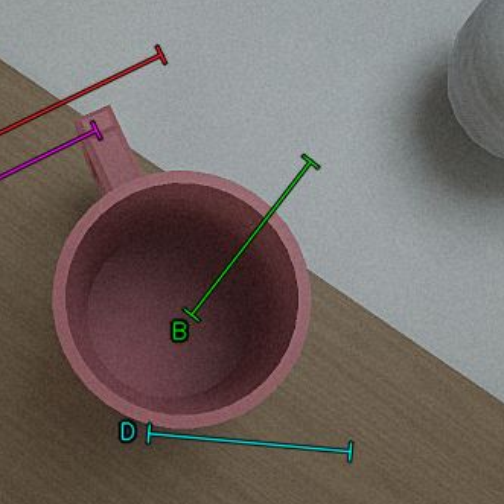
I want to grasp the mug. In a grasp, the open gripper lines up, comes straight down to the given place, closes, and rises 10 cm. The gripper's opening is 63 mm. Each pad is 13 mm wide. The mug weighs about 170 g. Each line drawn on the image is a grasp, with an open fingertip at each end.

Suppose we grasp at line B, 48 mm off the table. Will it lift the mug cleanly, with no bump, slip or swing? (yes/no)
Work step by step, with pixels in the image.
Open fingertips: [191, 314] and [310, 161]
Way in: clear.
The fingers overlap it by 30 mm from their tips.
Width at the pads: 5 mm
Once gripped, the pads press on it head-on.
Weight: about 170 g
Center of mass: [166, 291], 32 mm horizontally from the middle of where it's gripped
The pads can hold that.
Answer: yes
